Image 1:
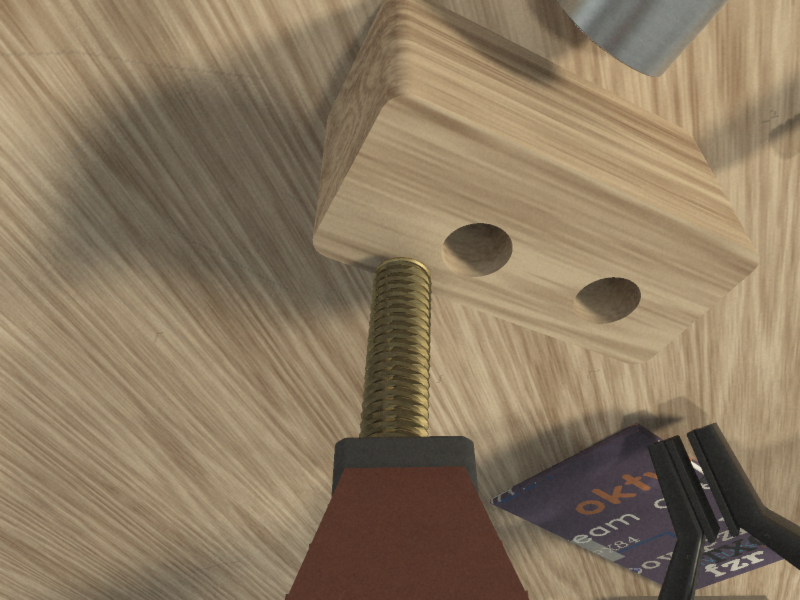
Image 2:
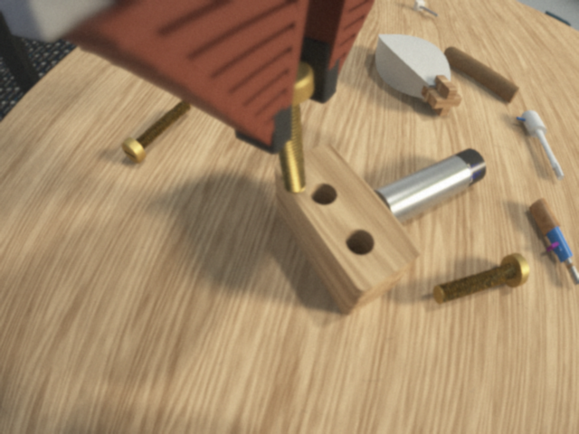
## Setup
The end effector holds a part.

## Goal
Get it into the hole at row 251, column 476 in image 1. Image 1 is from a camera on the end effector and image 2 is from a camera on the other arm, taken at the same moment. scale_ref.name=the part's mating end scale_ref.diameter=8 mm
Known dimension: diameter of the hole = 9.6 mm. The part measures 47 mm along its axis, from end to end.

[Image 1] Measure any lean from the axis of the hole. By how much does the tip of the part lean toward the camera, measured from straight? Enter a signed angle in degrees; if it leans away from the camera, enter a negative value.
3°
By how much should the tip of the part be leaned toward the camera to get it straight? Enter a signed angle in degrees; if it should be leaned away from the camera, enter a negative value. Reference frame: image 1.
-3°
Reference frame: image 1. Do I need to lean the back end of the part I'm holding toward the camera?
Yes.
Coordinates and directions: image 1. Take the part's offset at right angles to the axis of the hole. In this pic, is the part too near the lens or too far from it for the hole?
Too far
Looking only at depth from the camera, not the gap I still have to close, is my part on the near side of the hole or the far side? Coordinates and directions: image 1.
It's on the far side.
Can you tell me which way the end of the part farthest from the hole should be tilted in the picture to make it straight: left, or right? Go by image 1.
Right
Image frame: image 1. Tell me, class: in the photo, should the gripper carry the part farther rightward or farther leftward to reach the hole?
It should carry it farther rightward.
